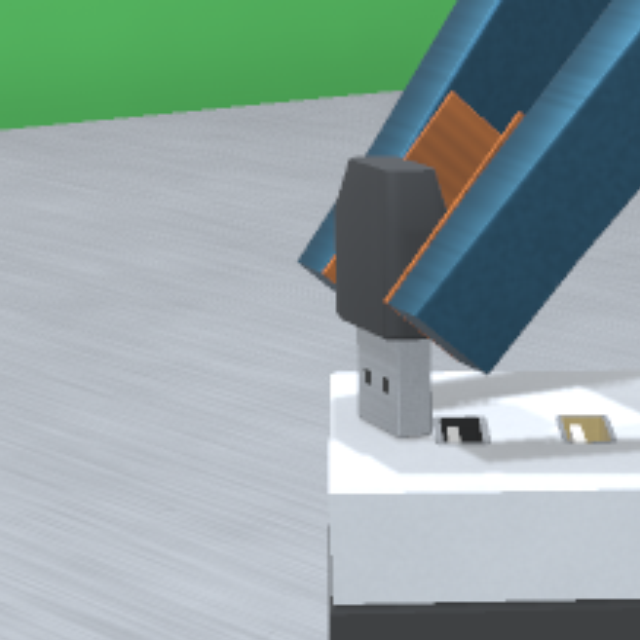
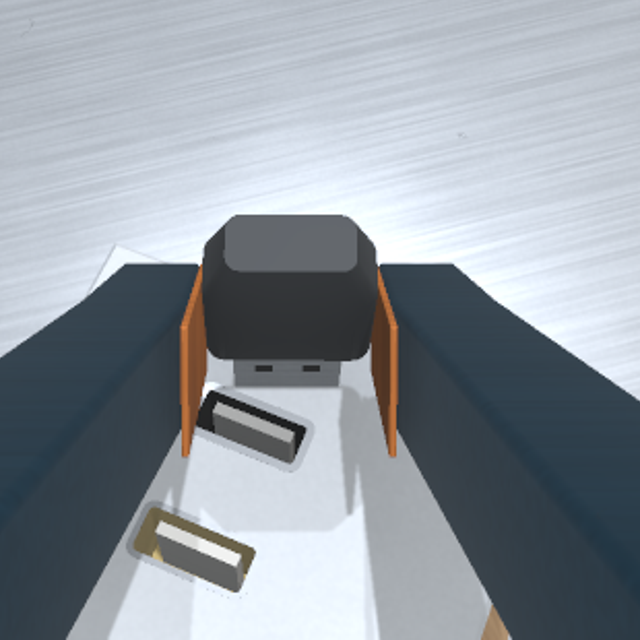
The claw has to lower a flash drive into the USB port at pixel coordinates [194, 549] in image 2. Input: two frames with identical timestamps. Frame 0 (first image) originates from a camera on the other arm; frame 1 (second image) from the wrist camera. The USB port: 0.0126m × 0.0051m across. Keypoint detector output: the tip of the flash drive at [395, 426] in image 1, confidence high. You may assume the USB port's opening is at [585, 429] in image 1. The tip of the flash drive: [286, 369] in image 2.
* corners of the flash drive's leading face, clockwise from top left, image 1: [357, 417], [392, 414], [433, 435], [398, 439]
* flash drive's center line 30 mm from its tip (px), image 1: [391, 171]
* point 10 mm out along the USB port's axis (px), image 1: [586, 347]
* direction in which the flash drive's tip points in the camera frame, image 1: [-0.03, 0.93, 0.35]
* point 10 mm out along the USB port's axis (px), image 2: [188, 519]
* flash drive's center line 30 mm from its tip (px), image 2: [290, 247]
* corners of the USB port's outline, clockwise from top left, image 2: [151, 505], [257, 549], [238, 594], [130, 548]
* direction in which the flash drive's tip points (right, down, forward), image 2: [-0.02, 0.54, 0.84]
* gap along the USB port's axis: 0.3 mm
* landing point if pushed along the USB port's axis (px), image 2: [286, 370]
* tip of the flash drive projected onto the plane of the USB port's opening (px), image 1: [395, 428]

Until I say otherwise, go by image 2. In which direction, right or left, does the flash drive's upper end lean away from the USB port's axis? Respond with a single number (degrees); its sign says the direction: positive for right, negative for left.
1

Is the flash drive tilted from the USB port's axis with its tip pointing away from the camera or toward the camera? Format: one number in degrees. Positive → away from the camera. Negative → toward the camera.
1

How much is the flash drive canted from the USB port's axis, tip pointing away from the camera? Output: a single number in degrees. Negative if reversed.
1

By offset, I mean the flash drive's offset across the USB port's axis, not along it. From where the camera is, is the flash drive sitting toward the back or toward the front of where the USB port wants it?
back

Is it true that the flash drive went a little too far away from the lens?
Yes

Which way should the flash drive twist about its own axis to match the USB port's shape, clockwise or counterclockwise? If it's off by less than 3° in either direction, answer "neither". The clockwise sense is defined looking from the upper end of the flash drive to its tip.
clockwise
